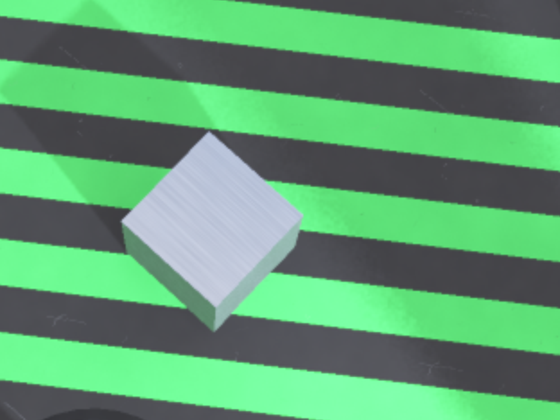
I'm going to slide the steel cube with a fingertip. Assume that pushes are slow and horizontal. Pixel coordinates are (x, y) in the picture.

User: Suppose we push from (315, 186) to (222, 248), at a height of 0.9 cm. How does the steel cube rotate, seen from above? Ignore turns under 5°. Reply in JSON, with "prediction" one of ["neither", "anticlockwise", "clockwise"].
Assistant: {"prediction": "clockwise"}
